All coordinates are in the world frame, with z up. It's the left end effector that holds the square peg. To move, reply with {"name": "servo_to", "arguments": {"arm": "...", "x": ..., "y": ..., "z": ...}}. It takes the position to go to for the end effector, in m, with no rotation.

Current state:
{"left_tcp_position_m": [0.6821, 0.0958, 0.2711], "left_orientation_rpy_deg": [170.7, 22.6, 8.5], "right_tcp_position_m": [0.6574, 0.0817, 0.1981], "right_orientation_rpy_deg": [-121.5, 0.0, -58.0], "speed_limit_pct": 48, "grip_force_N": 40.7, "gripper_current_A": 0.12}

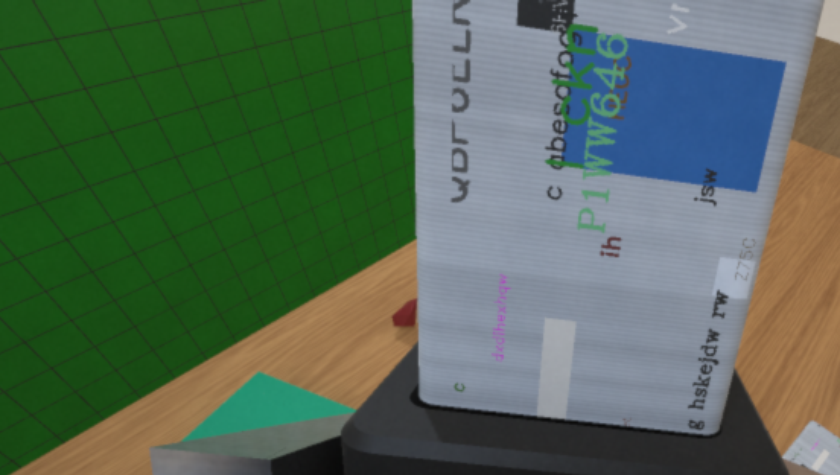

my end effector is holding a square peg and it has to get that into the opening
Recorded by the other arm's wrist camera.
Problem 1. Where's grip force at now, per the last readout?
40.7 N
